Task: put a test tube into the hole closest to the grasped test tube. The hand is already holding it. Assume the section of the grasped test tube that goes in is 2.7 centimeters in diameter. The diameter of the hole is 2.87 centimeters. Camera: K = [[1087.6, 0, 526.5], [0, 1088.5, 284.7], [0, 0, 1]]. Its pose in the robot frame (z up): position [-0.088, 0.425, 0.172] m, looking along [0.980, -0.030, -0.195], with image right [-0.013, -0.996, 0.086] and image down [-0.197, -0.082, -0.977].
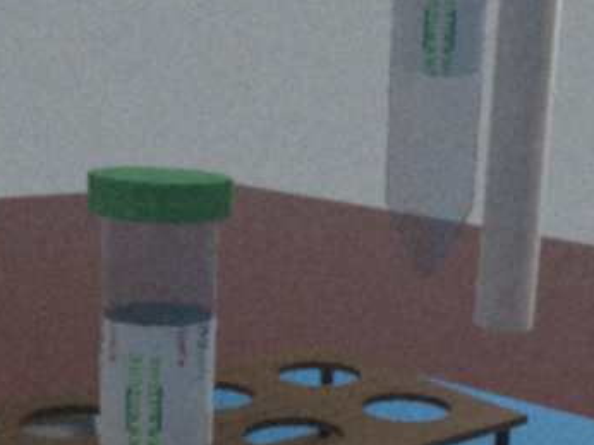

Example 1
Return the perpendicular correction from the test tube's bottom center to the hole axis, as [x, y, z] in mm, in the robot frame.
[-6.5, 2.8, 0.0]
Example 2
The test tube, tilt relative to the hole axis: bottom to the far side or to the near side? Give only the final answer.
Far side
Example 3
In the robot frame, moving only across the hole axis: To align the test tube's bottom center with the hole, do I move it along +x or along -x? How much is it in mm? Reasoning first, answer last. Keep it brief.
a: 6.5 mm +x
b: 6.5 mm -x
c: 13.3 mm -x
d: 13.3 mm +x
Move right ≈ -3.2 mm, along [0.07, -1.00, 0.00]
Move to the far side ≈ -6.3 mm, along [1.00, 0.07, 0.00]
x: -3.2 × 0.07 + -6.3 × 1.0 = -6.5 mm
Answer: b
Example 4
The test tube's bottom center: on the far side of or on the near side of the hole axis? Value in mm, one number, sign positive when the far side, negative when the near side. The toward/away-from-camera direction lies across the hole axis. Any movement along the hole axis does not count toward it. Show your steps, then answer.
Bottom at (425, 272), hole at (406, 406)
Gap along the axis ≈ 42.3 mm
Pushed straight in, it lands at (417, 400)
Its miss has a component of 6.1 px to the far side
Scale that way ≈ 0.96 px/mm
Offset = 6.1 / 0.96 = 6.4 mm
Answer: 6.4
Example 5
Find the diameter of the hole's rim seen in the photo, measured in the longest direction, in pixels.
90 px
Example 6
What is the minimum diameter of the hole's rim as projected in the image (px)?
28 px
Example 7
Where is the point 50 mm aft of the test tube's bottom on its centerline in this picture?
(434, 121)
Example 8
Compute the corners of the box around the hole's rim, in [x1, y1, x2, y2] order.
[361, 392, 451, 420]
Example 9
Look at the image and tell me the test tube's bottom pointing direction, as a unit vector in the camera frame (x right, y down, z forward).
[-0.09, 0.89, 0.44]
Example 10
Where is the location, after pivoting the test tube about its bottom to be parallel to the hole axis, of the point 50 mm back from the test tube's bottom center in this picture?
(436, 113)
